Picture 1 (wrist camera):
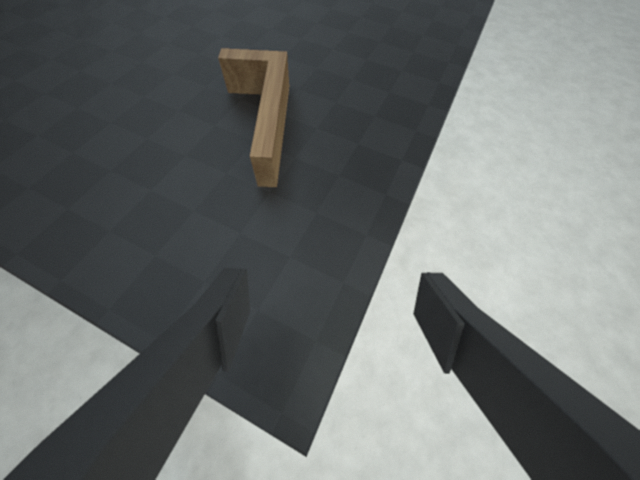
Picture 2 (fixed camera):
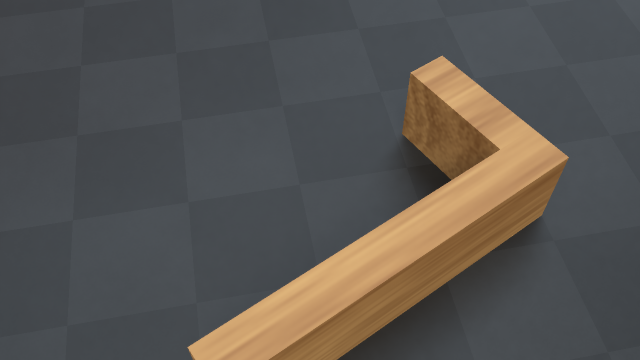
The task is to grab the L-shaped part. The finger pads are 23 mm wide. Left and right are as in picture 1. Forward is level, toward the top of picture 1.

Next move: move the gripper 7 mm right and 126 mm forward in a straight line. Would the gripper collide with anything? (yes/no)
no
